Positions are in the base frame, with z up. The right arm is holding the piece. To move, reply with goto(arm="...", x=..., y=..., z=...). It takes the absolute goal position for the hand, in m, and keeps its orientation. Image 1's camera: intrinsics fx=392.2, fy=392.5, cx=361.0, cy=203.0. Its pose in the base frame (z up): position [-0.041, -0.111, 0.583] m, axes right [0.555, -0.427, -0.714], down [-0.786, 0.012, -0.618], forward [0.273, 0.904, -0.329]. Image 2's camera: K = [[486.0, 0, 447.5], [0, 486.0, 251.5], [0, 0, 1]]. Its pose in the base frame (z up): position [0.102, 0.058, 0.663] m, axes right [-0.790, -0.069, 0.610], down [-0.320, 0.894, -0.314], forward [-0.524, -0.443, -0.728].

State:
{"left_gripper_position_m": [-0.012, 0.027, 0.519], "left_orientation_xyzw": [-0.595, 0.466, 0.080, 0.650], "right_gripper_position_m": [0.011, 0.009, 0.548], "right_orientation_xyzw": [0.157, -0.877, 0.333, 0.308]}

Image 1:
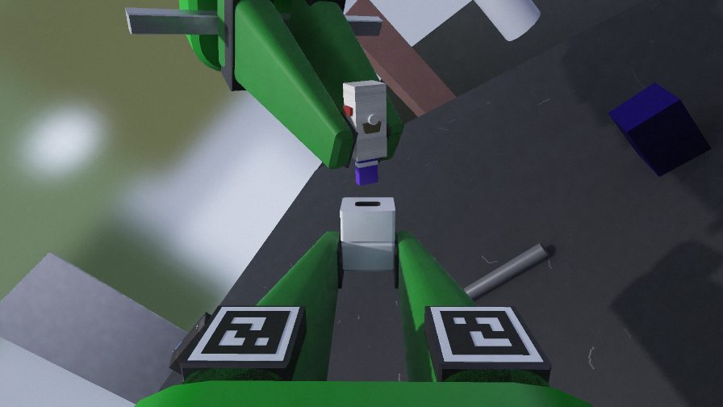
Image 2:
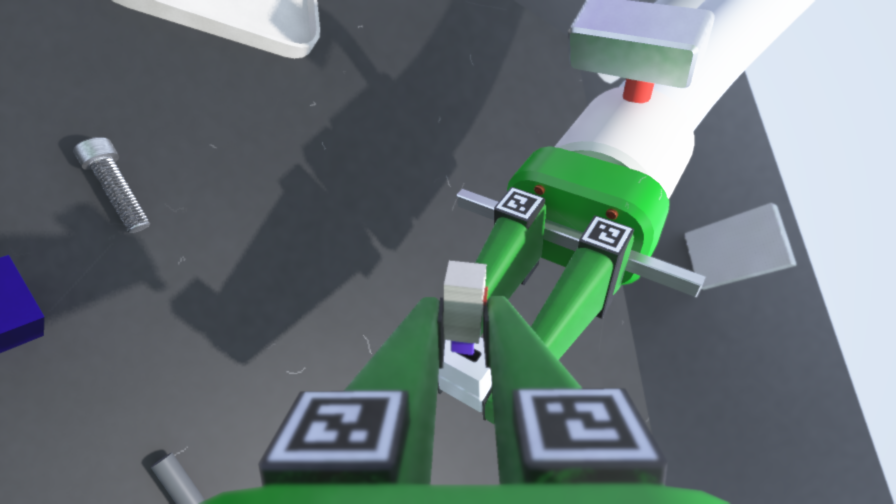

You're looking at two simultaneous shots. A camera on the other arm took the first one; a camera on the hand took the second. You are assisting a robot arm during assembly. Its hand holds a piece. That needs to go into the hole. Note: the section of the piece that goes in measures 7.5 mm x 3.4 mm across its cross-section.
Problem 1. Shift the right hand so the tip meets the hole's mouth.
goto(arm="right", x=0.005, y=0.008, z=0.543)
